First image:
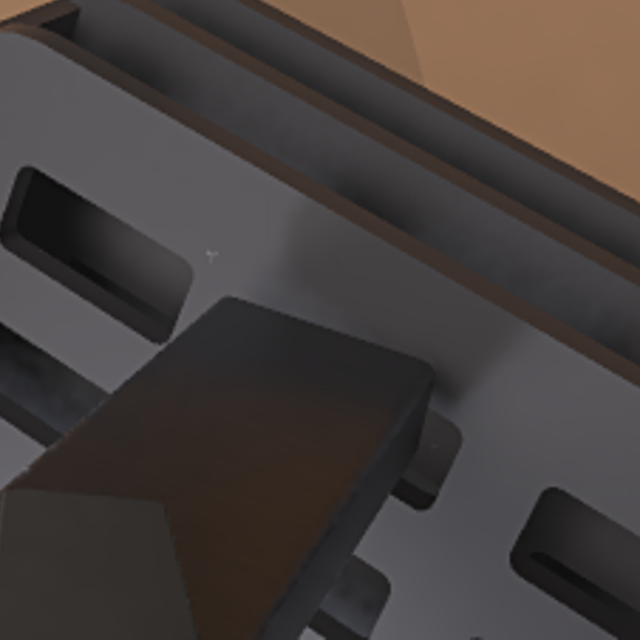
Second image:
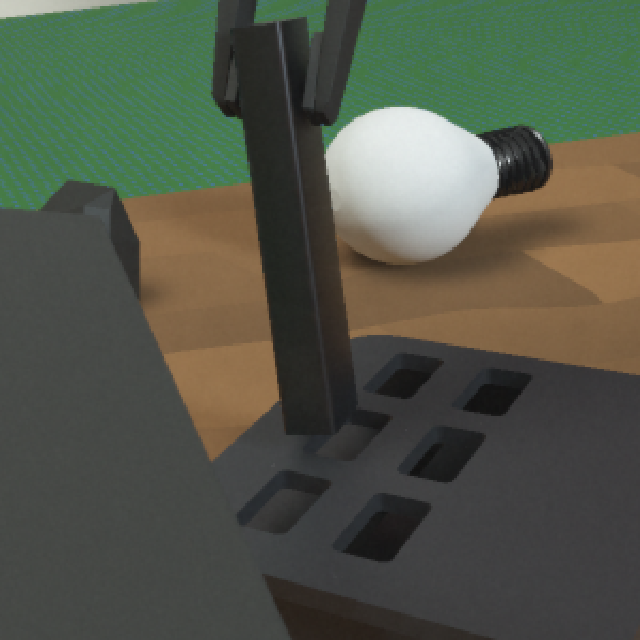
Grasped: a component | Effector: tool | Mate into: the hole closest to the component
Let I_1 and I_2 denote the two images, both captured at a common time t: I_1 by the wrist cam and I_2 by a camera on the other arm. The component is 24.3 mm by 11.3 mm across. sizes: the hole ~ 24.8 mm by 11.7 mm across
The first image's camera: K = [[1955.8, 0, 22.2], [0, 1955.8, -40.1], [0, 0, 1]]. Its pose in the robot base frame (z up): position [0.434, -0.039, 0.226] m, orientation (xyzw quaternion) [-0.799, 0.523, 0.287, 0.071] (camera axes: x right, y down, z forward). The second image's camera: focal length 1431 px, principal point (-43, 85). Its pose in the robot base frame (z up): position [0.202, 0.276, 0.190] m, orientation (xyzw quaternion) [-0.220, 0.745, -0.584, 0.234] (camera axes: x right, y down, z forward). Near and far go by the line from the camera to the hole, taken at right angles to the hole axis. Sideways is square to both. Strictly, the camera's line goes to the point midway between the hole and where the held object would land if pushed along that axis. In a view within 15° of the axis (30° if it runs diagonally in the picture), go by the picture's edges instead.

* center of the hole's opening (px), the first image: (346, 412)
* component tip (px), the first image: (314, 376)
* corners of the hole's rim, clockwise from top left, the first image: (267, 309), (468, 431), (427, 517), (232, 393)
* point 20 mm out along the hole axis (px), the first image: (266, 488)
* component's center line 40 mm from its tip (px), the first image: (196, 513)
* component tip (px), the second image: (322, 418)
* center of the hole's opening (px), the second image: (348, 432)
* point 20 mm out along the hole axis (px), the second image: (345, 347)
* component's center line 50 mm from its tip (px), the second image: (292, 193)
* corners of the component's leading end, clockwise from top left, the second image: (310, 402), (359, 402), (335, 435), (282, 435)
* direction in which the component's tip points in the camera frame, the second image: [0.14, 0.99, 0.03]
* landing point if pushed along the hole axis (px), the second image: (323, 435)
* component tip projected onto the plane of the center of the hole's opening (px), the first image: (330, 362)

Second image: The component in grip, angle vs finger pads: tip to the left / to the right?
right

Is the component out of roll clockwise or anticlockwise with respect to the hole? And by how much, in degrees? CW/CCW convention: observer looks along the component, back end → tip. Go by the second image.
anticlockwise, 10.8°

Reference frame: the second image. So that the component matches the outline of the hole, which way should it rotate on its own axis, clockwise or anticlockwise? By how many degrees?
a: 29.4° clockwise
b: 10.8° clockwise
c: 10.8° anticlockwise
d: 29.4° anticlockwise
b

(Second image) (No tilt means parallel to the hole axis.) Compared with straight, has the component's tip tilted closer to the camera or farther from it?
Closer to the camera.

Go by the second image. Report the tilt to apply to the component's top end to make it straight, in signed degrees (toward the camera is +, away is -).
+9.2°

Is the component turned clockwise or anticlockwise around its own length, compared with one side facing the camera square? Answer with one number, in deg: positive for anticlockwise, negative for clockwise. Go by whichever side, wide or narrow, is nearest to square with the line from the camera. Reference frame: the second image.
-15.2

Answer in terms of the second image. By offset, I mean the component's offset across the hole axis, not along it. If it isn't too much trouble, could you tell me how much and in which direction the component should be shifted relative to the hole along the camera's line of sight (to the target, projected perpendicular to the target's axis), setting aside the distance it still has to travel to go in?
1.7 mm away from the camera

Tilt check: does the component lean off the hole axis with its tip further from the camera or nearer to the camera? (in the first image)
further

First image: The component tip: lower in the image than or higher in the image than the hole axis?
higher

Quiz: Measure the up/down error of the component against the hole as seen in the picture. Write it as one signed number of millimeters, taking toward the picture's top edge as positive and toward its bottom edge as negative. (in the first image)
+4.9 mm
